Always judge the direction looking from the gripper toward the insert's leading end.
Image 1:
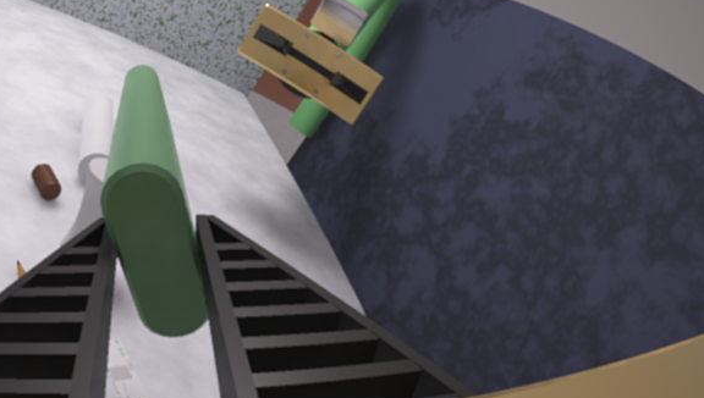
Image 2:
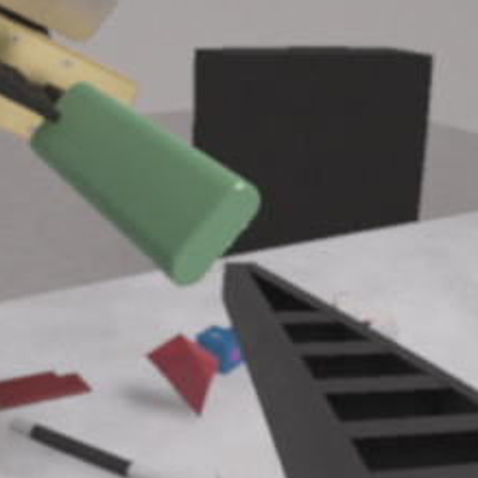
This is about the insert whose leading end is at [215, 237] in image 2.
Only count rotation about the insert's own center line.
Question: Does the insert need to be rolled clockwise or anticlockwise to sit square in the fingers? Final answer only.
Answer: Clockwise

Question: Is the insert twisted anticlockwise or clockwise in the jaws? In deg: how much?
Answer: 13.5 degrees anticlockwise
